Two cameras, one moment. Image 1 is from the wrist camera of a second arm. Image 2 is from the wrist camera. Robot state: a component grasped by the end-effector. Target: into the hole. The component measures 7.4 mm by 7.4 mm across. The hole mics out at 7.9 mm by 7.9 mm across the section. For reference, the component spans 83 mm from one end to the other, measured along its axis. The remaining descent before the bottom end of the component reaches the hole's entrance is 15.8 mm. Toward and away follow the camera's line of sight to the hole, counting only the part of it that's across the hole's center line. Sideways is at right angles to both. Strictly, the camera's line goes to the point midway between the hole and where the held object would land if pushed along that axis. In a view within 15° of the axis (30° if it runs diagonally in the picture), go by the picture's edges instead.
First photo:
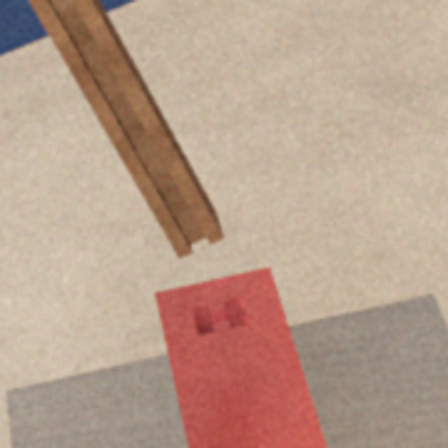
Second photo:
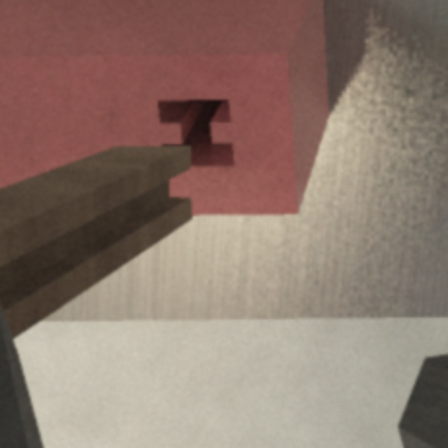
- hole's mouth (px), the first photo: [219, 316]
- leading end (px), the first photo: [198, 235]
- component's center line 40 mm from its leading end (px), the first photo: [74, 17]
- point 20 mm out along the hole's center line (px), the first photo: [195, 207]
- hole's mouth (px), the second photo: [196, 133]
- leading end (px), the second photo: [154, 182]
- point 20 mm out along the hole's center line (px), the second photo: [156, 203]
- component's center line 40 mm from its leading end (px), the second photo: [10, 255]
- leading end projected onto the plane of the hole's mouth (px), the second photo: [186, 129]
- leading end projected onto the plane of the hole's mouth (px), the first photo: [217, 320]
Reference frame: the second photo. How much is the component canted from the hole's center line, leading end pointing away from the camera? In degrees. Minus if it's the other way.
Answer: 12
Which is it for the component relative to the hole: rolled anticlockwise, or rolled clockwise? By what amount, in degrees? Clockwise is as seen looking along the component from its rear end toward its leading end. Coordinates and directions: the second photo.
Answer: clockwise, 1 degree
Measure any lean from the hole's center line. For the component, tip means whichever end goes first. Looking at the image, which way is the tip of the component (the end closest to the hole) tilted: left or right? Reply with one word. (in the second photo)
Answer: right
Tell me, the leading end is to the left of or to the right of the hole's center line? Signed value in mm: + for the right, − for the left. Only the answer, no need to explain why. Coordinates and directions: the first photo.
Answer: -0.5
